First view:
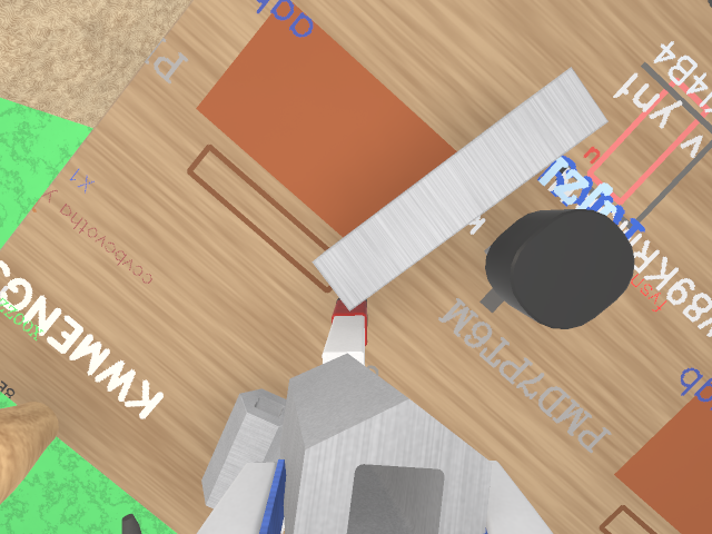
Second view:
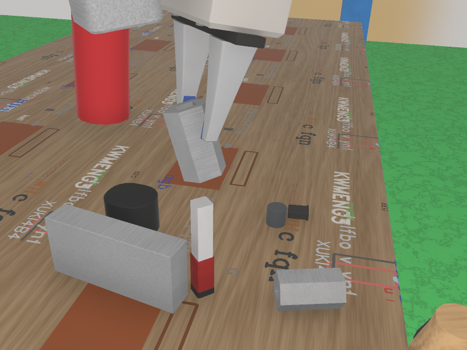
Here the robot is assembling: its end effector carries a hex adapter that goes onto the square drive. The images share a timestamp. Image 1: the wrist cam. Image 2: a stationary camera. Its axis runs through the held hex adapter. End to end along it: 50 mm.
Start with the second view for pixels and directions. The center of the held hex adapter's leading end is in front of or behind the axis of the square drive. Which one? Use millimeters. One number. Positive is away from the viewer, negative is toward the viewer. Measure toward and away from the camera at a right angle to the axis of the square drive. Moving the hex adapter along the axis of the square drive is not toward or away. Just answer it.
1

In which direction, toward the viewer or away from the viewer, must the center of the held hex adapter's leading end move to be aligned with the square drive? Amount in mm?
Toward, 1 mm

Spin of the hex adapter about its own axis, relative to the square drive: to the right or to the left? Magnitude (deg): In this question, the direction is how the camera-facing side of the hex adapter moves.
Left, 10.2°

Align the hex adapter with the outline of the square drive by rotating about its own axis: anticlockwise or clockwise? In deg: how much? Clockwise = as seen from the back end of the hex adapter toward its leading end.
Anticlockwise, 10.2°

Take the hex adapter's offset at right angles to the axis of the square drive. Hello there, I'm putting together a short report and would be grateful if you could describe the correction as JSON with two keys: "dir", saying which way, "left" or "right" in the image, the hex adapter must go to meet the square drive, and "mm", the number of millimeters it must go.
{"dir": "left", "mm": 3}

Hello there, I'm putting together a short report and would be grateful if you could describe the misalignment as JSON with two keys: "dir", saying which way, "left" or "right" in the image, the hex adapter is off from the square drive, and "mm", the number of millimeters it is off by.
{"dir": "right", "mm": 3}

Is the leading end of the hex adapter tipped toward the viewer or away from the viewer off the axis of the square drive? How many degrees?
Toward, 7.0°

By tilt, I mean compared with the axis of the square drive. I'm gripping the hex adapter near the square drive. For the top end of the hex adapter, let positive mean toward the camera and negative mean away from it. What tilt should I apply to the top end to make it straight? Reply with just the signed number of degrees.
7.0

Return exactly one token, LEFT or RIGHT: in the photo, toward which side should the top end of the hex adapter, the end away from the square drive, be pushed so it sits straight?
RIGHT

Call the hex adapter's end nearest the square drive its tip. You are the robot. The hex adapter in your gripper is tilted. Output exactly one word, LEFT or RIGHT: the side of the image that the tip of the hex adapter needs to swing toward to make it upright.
LEFT
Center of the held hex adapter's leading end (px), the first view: (338, 415)
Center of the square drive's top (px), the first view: (343, 372)
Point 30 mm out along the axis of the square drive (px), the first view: (336, 418)
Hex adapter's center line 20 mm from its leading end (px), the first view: (353, 442)
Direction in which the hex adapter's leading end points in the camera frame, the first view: [-0.20, 0.08, 0.98]
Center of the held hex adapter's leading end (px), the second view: (205, 173)
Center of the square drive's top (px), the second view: (201, 202)
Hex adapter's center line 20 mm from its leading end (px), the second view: (197, 147)
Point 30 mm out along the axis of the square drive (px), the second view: (201, 165)
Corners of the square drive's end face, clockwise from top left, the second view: (189, 200), (205, 195), (213, 204), (197, 208)
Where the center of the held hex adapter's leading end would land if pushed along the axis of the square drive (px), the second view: (205, 201)
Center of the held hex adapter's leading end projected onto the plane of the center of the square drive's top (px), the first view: (343, 381)

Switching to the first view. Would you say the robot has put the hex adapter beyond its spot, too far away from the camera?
Yes

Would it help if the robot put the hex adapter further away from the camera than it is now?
No
